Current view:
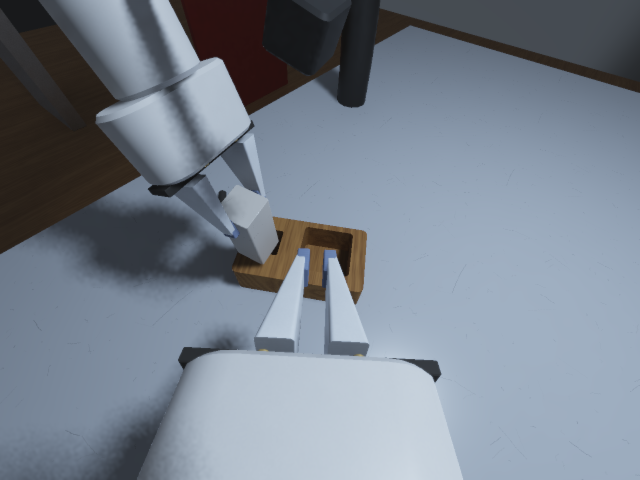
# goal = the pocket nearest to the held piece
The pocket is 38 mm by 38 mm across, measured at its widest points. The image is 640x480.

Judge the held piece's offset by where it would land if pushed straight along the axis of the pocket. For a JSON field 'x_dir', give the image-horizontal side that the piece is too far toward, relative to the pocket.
left
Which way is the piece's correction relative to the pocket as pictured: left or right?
Right
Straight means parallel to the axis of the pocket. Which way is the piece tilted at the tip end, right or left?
Right
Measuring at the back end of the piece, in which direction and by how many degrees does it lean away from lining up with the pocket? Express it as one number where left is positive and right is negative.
+3°
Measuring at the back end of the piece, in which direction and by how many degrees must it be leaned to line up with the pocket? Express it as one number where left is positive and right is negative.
-3°
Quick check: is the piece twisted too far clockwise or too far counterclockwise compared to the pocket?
clockwise
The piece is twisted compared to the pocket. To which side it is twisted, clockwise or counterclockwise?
Clockwise
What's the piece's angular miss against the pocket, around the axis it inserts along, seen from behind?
18 degrees clockwise
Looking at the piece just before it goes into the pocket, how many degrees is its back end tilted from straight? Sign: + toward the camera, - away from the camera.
+8°
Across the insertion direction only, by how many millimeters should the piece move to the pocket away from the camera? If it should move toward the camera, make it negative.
+12.8 mm
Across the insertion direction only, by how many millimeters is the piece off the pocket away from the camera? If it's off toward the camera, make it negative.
-12.8 mm
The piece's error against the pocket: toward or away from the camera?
Toward
